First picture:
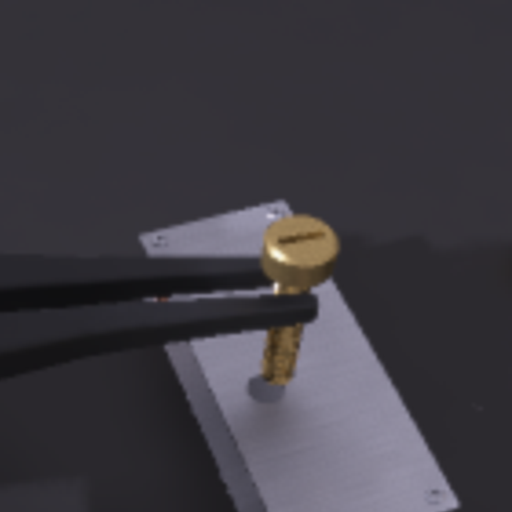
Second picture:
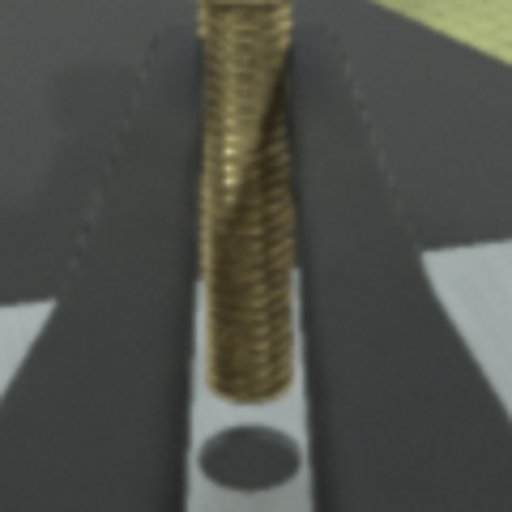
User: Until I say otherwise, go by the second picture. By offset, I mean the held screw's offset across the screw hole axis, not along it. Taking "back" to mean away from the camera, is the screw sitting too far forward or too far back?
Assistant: too far back
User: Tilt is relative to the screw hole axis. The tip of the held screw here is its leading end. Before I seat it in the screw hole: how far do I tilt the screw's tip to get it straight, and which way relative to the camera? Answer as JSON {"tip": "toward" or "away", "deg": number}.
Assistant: {"tip": "away", "deg": 4}
